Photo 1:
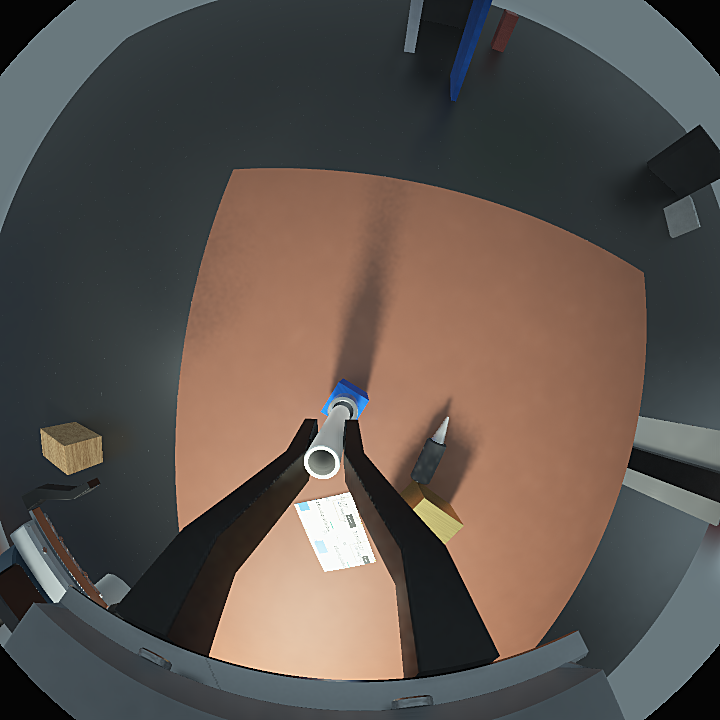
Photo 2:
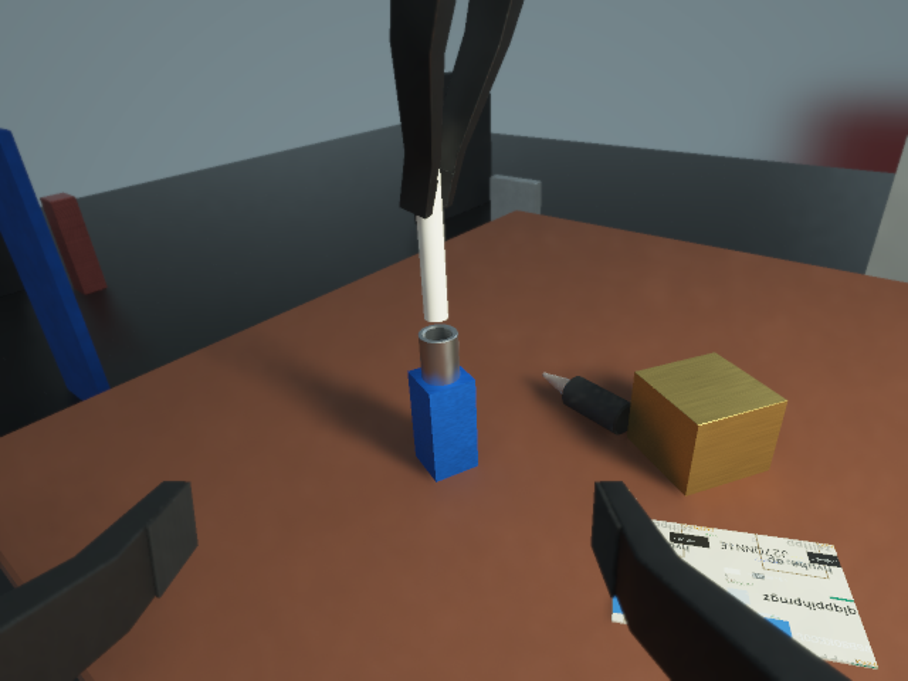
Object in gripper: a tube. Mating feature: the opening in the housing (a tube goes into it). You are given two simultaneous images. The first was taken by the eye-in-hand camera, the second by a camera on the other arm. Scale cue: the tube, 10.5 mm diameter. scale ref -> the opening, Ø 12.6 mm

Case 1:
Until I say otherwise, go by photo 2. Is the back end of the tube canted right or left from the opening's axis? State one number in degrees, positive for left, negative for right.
0

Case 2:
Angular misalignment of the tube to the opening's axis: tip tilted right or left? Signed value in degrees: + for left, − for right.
0
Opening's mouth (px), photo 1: (342, 411)
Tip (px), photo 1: (340, 414)
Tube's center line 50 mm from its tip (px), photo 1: (331, 437)
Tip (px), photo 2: (436, 316)
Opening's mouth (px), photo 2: (438, 332)
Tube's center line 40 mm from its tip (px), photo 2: (430, 227)
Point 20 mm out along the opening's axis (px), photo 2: (435, 291)
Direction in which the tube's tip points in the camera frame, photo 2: [0.04, 0.87, 0.49]
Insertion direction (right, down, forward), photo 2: [0.04, 0.87, 0.49]
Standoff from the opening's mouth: 8.2 mm
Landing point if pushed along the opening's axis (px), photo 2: (437, 333)
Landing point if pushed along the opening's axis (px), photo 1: (341, 412)
